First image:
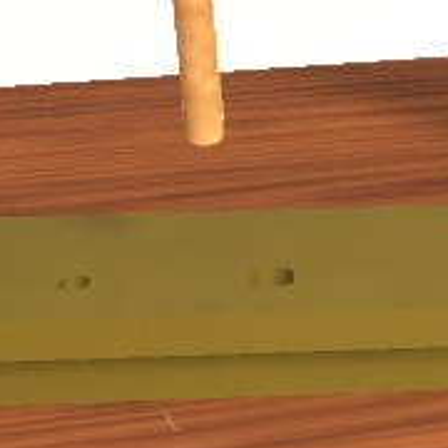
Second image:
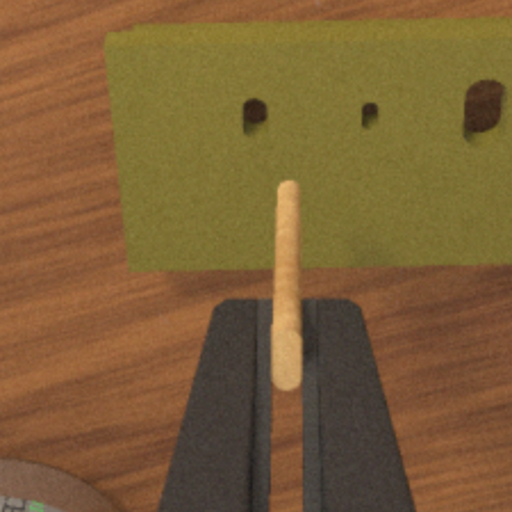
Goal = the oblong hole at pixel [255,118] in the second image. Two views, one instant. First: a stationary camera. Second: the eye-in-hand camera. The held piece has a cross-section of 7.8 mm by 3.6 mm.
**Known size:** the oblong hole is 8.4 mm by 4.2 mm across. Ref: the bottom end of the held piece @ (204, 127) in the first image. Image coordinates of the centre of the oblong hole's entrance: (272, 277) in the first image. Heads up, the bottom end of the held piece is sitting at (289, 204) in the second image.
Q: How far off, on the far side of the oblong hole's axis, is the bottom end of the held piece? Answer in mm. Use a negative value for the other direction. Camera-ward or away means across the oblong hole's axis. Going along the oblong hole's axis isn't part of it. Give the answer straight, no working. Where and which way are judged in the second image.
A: 5

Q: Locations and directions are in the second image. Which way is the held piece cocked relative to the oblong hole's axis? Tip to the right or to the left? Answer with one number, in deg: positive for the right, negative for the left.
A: 1

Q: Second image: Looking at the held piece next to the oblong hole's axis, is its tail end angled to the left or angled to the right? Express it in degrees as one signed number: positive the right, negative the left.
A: -1

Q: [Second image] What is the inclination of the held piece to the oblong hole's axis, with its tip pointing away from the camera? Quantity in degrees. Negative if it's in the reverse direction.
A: 17

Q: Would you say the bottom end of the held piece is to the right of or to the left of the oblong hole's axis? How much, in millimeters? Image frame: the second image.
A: Right, 6 mm

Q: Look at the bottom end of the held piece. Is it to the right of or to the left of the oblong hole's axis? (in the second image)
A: Right

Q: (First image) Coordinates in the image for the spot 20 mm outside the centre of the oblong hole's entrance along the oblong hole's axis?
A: (257, 67)

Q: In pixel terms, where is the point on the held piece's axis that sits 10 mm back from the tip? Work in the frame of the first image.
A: (195, 29)

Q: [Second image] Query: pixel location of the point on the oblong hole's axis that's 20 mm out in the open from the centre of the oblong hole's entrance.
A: (250, 210)

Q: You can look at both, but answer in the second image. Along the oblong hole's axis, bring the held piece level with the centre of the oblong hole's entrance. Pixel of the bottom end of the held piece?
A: (289, 142)

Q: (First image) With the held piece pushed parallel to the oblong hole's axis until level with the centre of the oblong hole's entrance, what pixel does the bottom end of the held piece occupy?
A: (215, 267)

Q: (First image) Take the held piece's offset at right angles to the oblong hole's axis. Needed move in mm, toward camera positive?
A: 5 mm

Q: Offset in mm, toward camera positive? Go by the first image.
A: -5 mm

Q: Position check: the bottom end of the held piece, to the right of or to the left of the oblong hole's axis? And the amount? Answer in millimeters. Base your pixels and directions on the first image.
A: Left, 5 mm

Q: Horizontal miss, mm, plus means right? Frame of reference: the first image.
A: -5 mm
